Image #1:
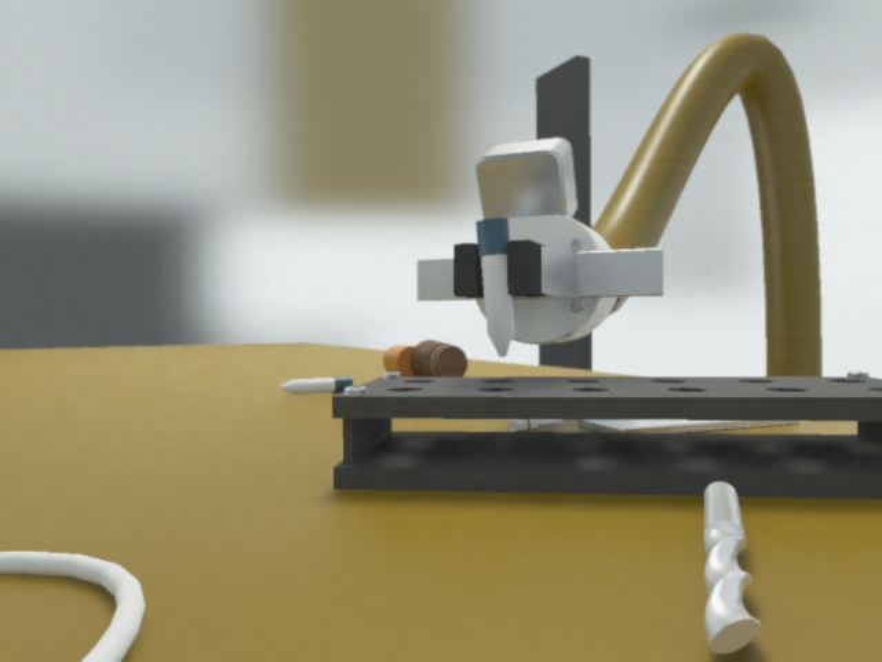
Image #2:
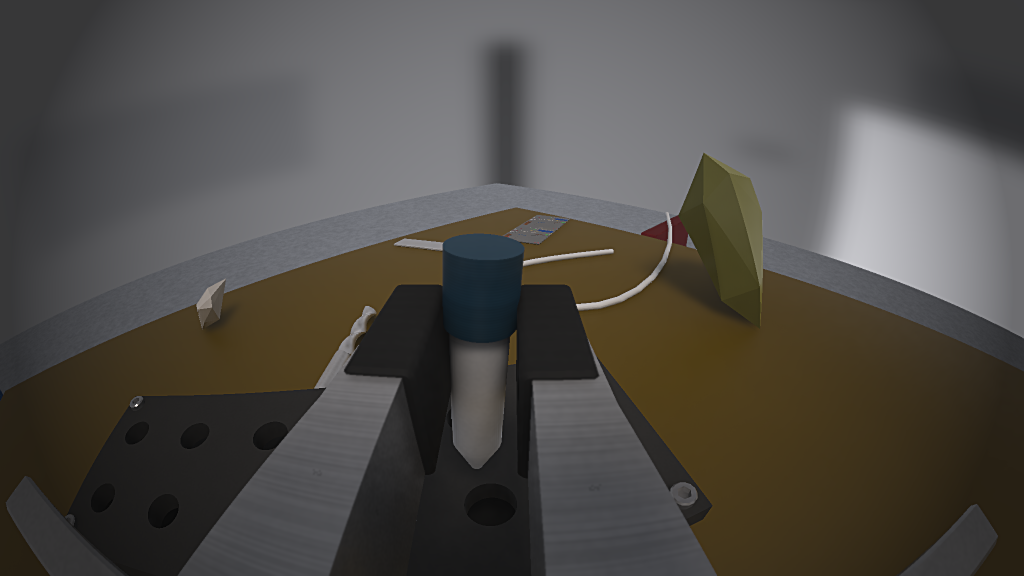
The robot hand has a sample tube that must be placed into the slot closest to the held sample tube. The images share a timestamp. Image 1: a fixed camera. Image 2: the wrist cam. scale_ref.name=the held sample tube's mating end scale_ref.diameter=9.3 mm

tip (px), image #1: (502, 357)
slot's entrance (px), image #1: (499, 381)
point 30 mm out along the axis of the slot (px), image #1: (498, 294)
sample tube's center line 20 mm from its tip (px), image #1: (498, 298)
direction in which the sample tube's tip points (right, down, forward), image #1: [0.08, 1.00, -0.01]
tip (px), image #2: (476, 464)
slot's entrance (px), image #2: (490, 503)
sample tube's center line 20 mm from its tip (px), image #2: (478, 394)
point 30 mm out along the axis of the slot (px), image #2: (483, 405)
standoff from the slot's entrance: 8.6 mm
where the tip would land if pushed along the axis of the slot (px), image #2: (479, 487)
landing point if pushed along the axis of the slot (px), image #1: (503, 382)
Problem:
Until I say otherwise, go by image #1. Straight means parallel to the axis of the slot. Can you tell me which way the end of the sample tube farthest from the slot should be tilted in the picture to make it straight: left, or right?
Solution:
Right
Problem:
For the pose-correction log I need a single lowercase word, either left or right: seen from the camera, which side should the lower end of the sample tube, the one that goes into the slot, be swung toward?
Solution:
left
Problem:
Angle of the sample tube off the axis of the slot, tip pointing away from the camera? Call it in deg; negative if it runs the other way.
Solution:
-1
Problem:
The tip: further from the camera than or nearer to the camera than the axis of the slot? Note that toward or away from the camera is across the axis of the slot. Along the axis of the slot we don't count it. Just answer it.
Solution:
nearer
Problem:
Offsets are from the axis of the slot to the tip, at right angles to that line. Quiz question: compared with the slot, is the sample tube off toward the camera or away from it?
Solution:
Toward it
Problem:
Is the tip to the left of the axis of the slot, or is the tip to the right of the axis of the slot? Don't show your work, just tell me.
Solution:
right
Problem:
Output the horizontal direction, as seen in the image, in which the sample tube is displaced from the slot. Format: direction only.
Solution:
right
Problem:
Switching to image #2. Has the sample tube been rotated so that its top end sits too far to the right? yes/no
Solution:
yes
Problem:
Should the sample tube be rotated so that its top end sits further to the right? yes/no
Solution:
no
